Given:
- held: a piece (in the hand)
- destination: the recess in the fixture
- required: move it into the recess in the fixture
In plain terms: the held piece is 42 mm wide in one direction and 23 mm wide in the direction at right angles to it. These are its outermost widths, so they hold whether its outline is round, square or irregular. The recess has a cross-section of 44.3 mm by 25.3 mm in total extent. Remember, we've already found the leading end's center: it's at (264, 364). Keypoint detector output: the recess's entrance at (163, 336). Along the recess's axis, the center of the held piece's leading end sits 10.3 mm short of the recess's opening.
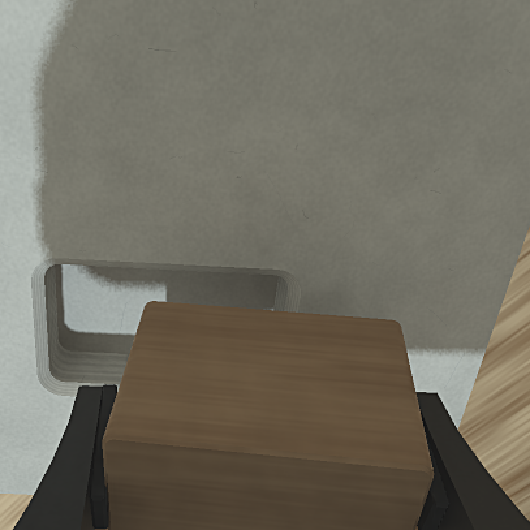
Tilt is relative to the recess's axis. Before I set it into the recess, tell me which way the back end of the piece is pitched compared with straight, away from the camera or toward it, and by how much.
Away from the camera by 4°
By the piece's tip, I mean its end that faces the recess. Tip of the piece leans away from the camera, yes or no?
No
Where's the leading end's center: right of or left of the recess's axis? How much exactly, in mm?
right, 18 mm
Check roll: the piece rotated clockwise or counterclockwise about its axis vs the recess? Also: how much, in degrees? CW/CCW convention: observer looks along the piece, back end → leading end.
counterclockwise, 2 degrees
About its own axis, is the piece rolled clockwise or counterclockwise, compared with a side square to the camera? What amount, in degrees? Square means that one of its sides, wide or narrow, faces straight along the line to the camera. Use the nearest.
clockwise, 3 degrees
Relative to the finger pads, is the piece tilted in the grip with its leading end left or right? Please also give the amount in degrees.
right, 7 degrees
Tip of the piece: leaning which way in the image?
Right
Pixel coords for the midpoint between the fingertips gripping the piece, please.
(254, 402)
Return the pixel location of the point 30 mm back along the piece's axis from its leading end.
(258, 492)
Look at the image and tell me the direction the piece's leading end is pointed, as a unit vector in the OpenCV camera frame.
[0.14, -0.61, 0.78]
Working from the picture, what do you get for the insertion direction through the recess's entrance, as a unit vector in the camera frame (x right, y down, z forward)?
[0.02, -0.55, 0.83]
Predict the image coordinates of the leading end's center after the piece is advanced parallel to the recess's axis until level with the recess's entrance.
(259, 335)
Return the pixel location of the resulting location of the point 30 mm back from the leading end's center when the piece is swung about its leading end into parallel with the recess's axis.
(286, 480)
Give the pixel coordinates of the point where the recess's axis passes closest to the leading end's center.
(162, 366)
